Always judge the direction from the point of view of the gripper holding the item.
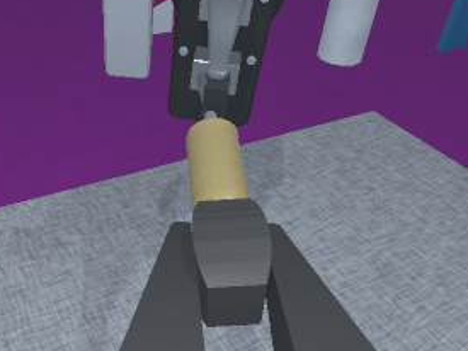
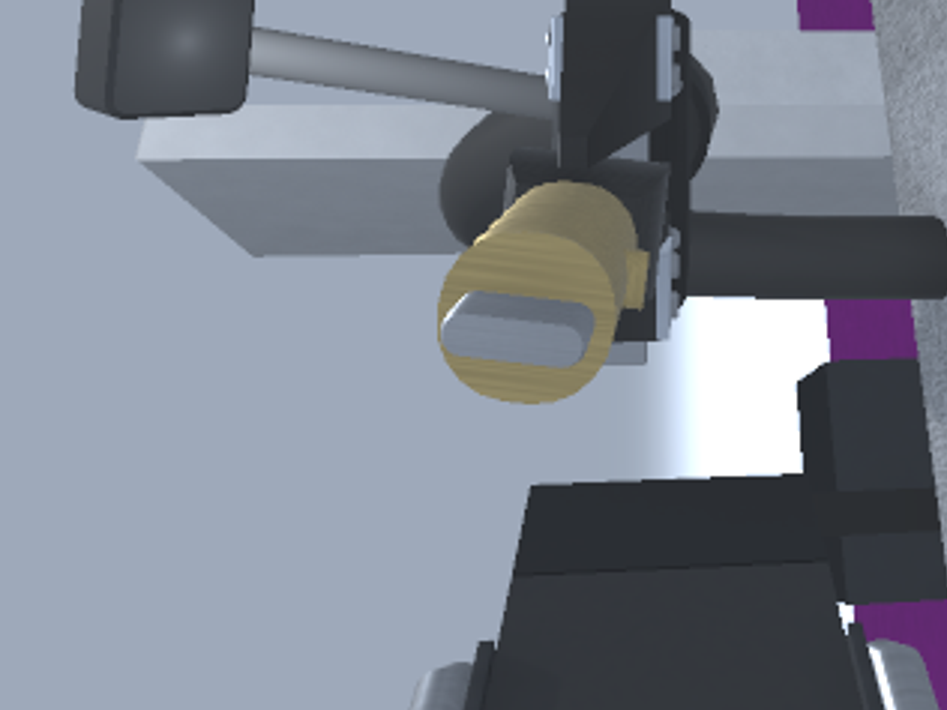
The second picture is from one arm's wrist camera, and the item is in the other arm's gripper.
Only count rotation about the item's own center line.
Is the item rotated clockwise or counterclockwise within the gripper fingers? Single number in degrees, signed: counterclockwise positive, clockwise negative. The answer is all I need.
+6.6
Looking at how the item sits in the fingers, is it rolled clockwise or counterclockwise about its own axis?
counterclockwise
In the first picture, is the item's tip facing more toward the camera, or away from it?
away
